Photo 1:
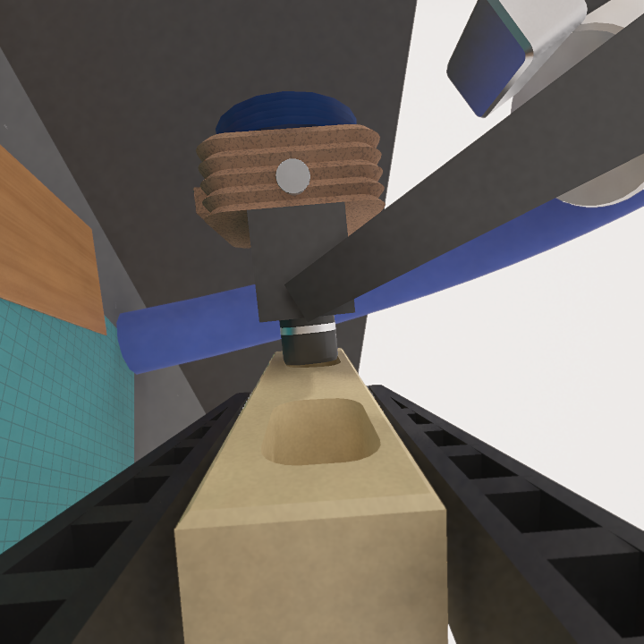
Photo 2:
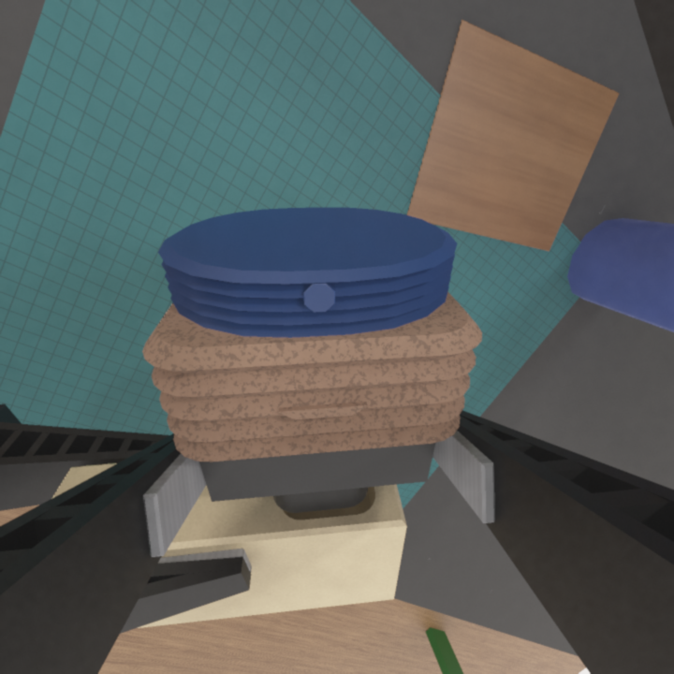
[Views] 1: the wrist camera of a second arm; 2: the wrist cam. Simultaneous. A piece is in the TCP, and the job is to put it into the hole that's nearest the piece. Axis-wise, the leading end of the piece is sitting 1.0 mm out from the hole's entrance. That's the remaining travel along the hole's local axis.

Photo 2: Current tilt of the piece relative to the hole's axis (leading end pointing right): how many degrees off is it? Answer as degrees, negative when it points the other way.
-2

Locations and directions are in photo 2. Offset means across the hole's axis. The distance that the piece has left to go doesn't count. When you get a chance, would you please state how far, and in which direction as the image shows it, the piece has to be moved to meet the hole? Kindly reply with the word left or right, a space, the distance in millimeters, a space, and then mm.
right 2.3 mm

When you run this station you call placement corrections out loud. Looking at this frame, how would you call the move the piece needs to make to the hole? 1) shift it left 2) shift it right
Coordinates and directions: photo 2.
2

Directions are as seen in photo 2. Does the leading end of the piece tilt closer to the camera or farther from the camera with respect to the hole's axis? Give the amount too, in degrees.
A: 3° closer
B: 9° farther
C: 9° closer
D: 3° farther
A

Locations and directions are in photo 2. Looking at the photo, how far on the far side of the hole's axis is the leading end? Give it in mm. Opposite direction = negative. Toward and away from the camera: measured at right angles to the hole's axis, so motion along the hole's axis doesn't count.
1.0

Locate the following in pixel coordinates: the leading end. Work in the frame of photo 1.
[310, 357]

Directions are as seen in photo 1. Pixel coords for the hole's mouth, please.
[313, 358]

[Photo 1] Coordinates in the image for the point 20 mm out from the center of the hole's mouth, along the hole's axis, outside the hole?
[310, 307]

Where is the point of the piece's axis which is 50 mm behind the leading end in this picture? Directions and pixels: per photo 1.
[296, 226]

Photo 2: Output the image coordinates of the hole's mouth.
[327, 487]

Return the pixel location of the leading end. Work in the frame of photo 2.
[320, 483]

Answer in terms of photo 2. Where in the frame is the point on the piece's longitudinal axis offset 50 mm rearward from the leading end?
[316, 358]

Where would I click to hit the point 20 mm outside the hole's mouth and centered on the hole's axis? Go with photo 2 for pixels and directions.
[324, 448]

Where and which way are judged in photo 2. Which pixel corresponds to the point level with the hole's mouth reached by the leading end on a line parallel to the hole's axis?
[320, 485]

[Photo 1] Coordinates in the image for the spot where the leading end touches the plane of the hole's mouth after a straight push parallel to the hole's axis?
[310, 359]

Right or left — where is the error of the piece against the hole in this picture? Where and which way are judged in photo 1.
Left

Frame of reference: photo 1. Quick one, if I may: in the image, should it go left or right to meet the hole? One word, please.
right

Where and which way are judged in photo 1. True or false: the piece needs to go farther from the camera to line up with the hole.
True

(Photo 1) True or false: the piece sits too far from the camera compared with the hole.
False

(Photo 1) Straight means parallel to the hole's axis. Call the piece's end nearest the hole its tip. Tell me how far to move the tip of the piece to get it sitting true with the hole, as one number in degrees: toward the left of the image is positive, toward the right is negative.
3°

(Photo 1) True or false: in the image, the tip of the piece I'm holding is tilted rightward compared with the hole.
True
